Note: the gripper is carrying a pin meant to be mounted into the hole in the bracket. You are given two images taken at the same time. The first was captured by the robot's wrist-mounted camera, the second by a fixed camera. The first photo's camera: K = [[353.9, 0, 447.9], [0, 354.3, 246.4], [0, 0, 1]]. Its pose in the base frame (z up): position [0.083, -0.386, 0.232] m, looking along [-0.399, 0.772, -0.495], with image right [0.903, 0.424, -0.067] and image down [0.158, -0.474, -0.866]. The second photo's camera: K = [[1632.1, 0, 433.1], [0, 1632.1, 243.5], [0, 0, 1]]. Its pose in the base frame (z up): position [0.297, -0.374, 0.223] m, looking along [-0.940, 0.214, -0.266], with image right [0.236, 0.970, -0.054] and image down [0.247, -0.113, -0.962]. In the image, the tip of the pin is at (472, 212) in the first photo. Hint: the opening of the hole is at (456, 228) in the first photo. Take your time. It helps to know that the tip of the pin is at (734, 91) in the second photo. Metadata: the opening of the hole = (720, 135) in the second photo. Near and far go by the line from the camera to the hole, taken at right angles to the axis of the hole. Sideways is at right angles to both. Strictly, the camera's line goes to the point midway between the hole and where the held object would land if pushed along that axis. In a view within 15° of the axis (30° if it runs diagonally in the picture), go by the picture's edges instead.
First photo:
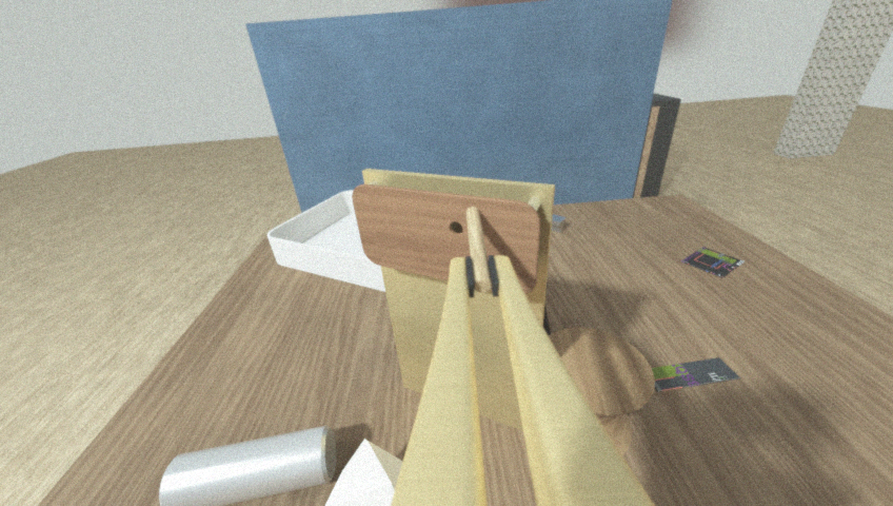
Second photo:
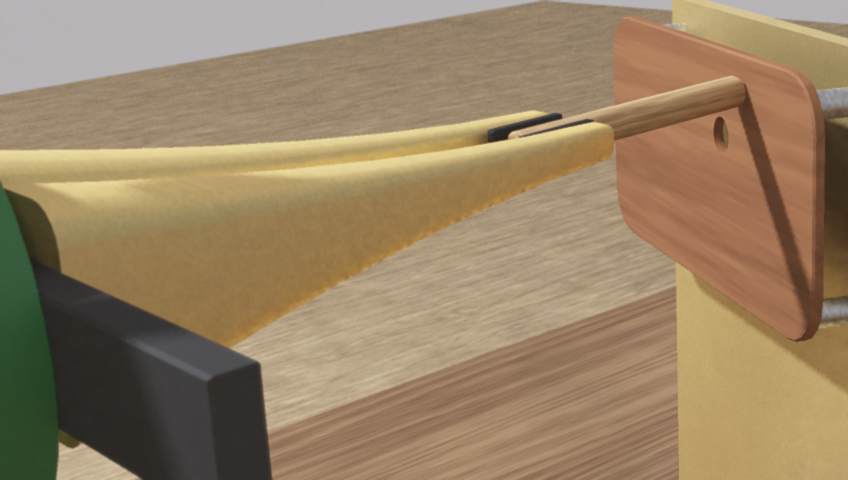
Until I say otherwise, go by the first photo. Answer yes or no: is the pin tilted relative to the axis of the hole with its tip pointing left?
Yes
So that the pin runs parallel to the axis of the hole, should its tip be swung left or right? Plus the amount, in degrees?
Right, 20 deg
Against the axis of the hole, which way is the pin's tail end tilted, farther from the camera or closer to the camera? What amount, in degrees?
Closer, 16 deg
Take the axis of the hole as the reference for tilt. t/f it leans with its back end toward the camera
true
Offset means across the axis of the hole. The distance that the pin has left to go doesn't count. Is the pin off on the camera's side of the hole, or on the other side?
the camera's side
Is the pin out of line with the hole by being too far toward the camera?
Yes
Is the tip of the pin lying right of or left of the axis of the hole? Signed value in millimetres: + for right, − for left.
0.5
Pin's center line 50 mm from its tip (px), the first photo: (482, 281)
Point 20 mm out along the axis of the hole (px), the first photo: (436, 249)
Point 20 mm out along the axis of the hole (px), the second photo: (619, 145)
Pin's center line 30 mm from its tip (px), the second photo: (615, 123)
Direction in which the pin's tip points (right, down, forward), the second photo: [0.78, -0.23, 0.59]
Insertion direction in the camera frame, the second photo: [0.97, -0.11, 0.21]
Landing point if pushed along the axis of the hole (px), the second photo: (740, 90)
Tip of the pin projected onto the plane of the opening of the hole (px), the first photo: (473, 211)
